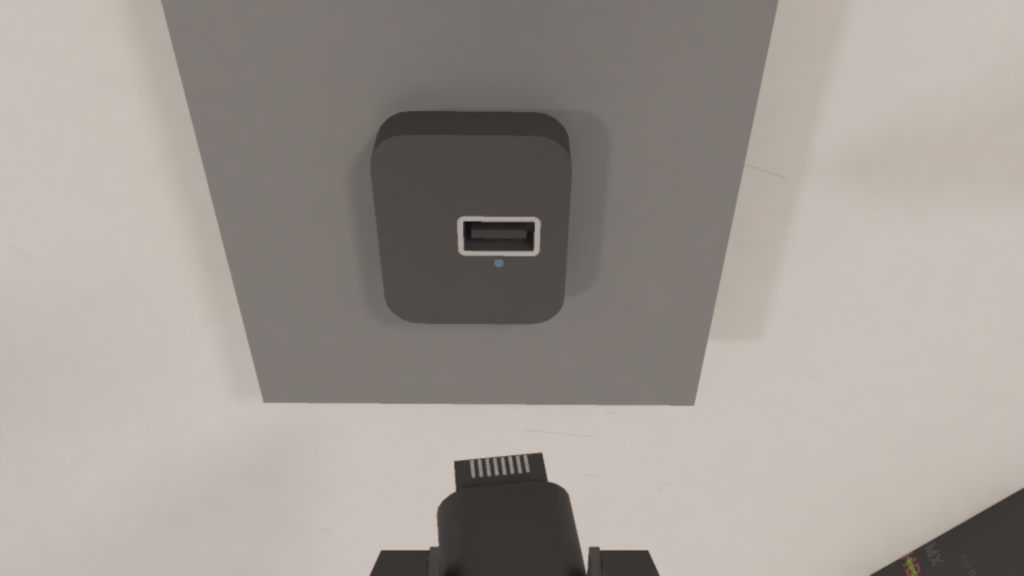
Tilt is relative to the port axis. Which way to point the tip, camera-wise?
Toward the camera.

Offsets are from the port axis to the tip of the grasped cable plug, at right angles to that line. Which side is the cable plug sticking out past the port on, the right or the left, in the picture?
right

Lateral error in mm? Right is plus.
0.8 mm

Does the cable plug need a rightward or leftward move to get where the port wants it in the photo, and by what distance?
Leftward, 0.8 mm

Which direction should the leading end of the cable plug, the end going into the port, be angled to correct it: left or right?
right

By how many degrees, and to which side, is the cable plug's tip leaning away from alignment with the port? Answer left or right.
7 degrees, left

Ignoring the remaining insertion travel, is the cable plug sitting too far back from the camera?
Yes.

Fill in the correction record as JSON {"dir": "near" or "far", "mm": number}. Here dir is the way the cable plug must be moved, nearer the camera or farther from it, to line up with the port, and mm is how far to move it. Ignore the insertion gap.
{"dir": "near", "mm": 6.7}
